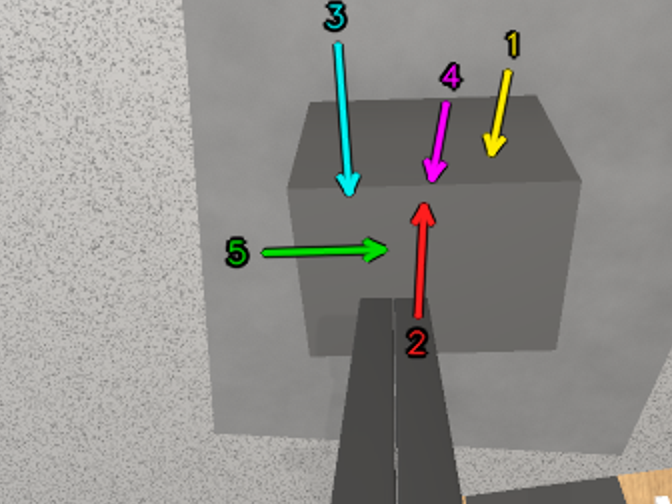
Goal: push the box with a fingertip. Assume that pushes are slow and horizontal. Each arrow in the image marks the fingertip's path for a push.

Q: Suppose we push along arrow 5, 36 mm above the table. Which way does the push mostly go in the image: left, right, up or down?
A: right

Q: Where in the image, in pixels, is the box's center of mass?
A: [427, 220]

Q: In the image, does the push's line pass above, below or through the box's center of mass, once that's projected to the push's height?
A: Below it

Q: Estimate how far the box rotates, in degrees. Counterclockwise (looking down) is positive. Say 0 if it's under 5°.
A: 14
